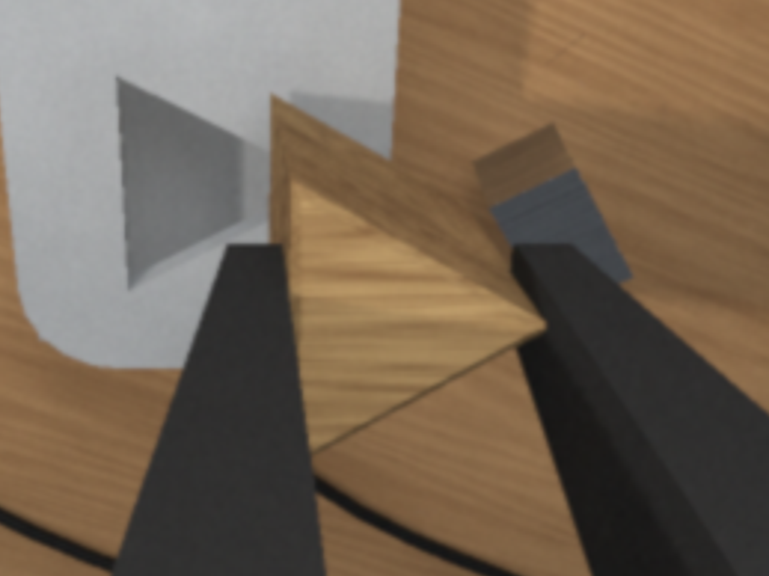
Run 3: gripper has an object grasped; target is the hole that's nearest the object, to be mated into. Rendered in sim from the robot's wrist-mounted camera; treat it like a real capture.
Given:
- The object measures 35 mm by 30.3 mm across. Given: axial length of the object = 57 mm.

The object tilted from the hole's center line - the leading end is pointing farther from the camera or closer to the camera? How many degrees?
Farther, 17°

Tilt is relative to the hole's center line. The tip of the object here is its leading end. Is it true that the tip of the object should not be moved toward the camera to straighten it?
No

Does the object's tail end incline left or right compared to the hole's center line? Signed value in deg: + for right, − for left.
1

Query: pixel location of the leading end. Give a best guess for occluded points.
[332, 198]

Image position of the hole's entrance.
[194, 187]

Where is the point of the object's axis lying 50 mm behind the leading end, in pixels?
[371, 309]

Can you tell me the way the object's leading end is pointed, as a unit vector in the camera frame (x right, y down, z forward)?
[-0.01, -0.18, 0.98]

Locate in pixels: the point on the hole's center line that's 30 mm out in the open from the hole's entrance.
[190, 297]

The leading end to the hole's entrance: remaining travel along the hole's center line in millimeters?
6.2 mm

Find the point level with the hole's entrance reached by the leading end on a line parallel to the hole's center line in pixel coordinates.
[329, 178]
